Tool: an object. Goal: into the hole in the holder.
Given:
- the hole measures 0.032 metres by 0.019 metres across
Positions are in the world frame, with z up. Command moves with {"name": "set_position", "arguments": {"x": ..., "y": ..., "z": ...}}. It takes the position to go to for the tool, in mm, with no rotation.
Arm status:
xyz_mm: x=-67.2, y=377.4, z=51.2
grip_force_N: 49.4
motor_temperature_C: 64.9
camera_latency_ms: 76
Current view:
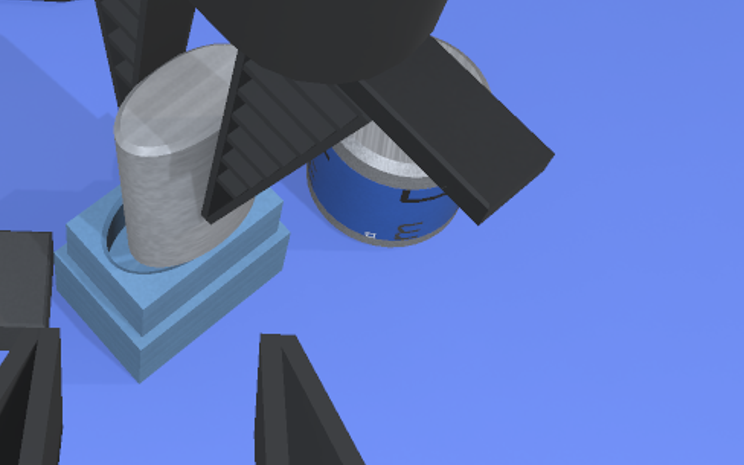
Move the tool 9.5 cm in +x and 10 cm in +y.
{"name": "set_position", "arguments": {"x": 27.8, "y": 477.4, "z": 51.2}}
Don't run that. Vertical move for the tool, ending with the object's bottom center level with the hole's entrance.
{"name": "set_position", "arguments": {"x": -67.2, "y": 377.4, "z": 50.3}}
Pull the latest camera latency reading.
76 ms
